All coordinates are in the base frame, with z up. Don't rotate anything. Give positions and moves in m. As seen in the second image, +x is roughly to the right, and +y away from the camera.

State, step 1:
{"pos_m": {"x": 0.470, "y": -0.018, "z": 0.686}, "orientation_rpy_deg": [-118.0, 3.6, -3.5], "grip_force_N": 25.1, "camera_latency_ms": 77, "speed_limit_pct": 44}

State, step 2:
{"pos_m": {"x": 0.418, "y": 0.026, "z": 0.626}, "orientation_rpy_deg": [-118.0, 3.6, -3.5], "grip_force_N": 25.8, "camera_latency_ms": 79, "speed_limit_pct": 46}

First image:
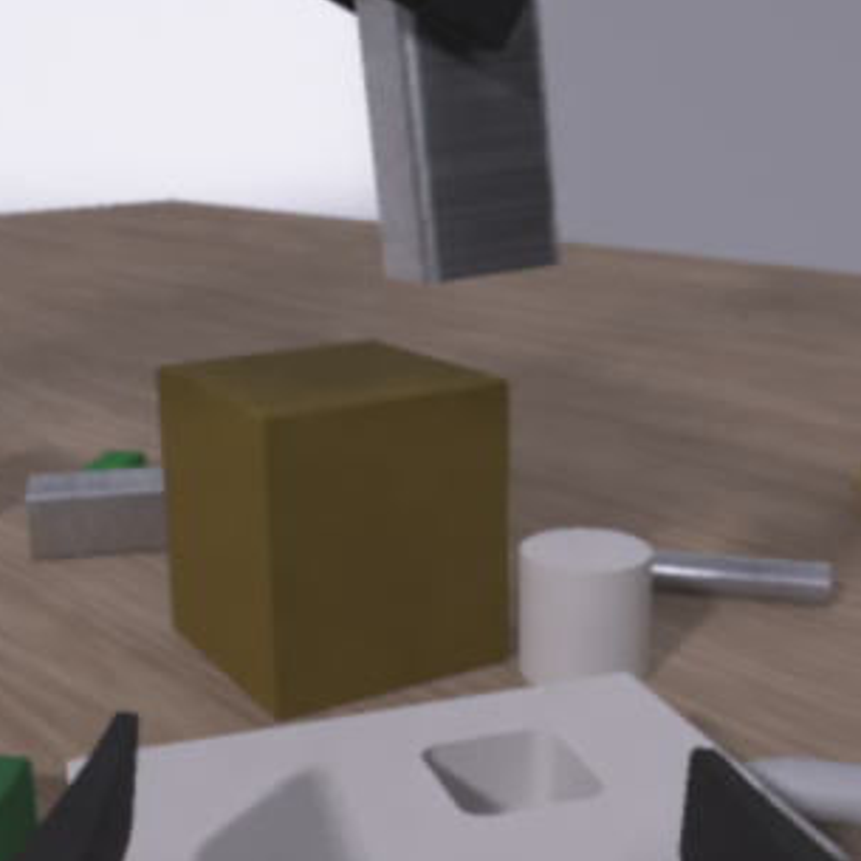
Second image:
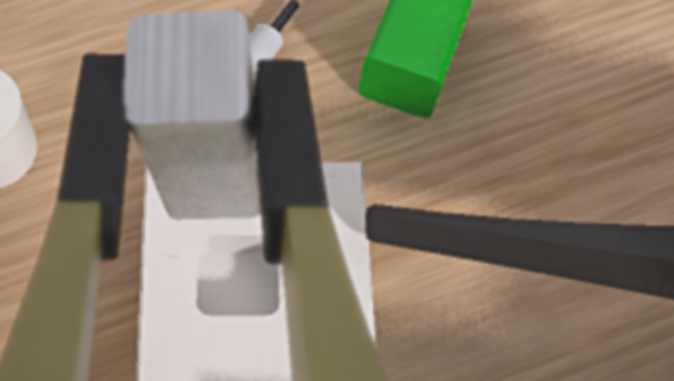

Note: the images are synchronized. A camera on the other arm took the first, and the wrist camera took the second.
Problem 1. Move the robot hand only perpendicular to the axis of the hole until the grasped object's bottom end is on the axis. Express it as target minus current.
{"x": 0.005, "y": 0.004, "z": 0.000}

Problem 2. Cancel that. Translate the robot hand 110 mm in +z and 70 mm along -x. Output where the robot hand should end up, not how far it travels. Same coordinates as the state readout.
{"x": 0.348, "y": 0.026, "z": 0.736}
